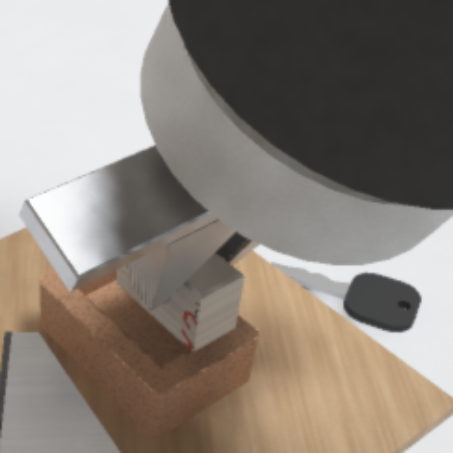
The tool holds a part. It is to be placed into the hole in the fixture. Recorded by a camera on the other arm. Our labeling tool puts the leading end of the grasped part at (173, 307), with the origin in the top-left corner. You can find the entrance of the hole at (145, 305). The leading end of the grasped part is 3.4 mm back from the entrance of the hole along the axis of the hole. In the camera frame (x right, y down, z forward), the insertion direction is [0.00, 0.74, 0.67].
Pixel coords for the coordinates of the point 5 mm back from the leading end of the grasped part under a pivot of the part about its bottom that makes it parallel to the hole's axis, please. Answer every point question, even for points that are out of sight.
(175, 294)
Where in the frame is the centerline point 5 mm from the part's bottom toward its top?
(175, 294)
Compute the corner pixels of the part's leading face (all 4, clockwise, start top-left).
(120, 286), (156, 268), (229, 329), (193, 351)
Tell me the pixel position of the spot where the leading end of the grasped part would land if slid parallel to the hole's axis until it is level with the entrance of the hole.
(172, 316)
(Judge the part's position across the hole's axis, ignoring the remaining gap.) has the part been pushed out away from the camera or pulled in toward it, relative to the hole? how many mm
pulled in toward the camera, 3.2 mm
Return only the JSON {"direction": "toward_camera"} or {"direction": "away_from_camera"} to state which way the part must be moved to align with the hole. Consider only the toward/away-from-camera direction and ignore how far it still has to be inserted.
{"direction": "away_from_camera"}
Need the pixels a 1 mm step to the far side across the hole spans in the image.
2.5
